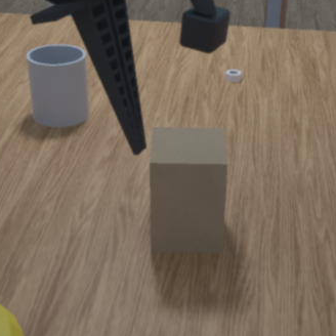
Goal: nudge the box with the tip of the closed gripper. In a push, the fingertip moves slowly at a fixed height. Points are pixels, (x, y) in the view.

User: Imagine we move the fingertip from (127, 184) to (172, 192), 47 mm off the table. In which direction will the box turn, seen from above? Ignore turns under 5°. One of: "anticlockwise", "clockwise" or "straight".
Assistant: anticlockwise
